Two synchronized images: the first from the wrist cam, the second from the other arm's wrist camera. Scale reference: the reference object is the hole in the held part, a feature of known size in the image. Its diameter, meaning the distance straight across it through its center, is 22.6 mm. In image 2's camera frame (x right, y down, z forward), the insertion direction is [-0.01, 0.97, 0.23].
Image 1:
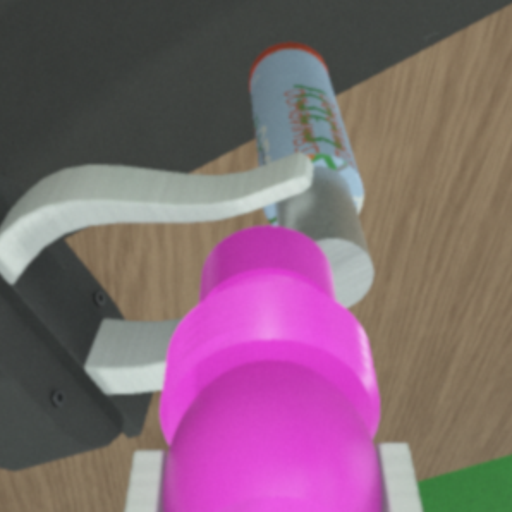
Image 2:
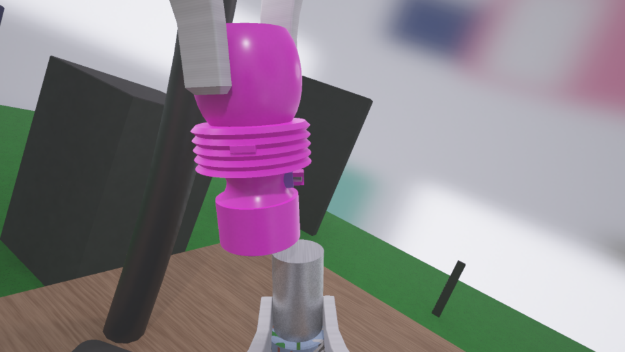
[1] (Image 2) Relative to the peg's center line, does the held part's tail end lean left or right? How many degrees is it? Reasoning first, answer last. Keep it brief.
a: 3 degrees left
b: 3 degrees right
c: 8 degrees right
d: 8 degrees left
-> Leading end at [260, 237]
50 mm back along its center line: [249, 94]
If it were straight, that would be at [256, 94]
The difference has a component of 7.0 px left
At about 3.11 px/mm, that's 7.0 / 3.11 = 2.3 mm
Its tail end leans asin(2.3 / 50) = 3° that way, so its leading end points right
Answer: a
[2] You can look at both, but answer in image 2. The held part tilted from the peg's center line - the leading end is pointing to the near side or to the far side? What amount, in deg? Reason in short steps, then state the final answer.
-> If it were straight, the held part would be seen about 66° from end-on
It's seen about 65° from end-on
Its tail end leans 66 - 65 = 1° to the near side, so its leading end points to the far side
Answer: Far side, 1 degree
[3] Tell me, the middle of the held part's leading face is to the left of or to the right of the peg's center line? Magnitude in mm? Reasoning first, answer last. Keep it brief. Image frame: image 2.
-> Leading end at [260, 237], peg at [297, 250]
Gap along the axis ≈ 10.2 mm
Pushed straight on, it lands at [261, 262]
Its miss has a component of 36.4 px left
Scale that way ≈ 2.61 px/mm
Offset = 36.4 / 2.61 = 13.9 mm
Answer: Left, 13.9 mm
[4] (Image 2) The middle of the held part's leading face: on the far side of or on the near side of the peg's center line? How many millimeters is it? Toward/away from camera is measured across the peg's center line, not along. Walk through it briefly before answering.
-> Image 2: leading end at [260, 237], peg at [297, 250]
Image 1: leading end at [266, 280], peg at [328, 276]
Let g be the gap along the axis, d the offset away from image 2's camera, and s the offset to the right in image 2
s ≈ -14.0 mm
In image 2 it looks 4.8 mm out along the axis: 0.9 g + 0.44 d + 0.03 s = 4.8
In image 1 it looks -13.4 mm across the axis (right is positive): 0.93 d + 0.36 s = -13.4
Solving: g = 10.2 mm, d = -9.0 mm
Answer: Near side, 9.0 mm
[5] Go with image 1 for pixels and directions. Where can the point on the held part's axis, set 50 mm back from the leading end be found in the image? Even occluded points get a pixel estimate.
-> [271, 460]
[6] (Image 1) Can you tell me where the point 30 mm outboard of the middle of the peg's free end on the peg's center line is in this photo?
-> [347, 366]
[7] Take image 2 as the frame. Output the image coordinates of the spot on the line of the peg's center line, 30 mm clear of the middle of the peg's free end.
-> [297, 177]
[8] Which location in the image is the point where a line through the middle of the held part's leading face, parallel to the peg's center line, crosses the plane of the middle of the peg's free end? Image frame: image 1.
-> [264, 253]
